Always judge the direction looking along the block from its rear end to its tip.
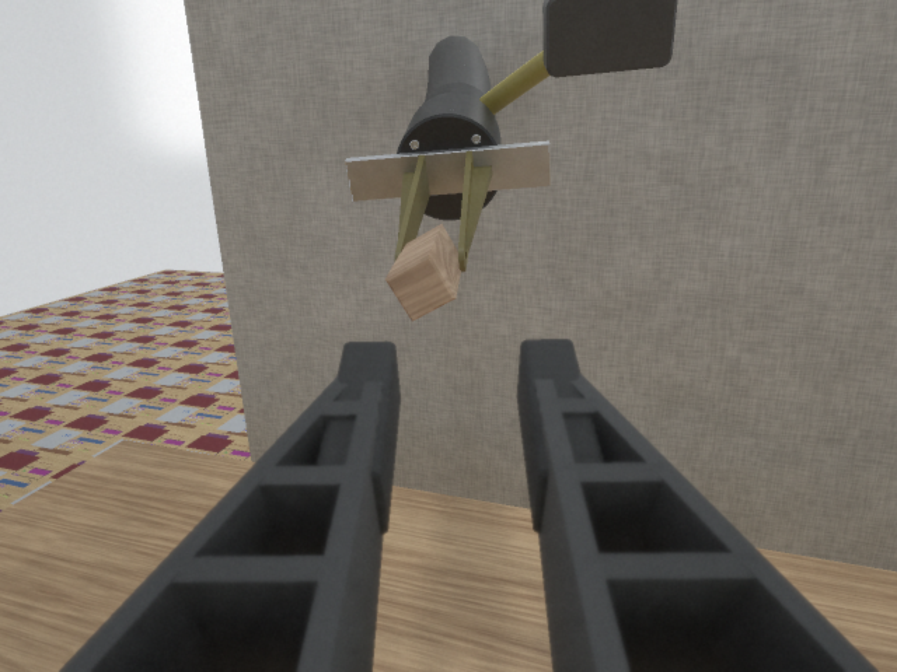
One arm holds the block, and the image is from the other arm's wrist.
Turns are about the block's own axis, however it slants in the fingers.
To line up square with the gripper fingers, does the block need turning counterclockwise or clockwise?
counterclockwise
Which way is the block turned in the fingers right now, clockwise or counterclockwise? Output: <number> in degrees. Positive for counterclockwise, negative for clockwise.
-25
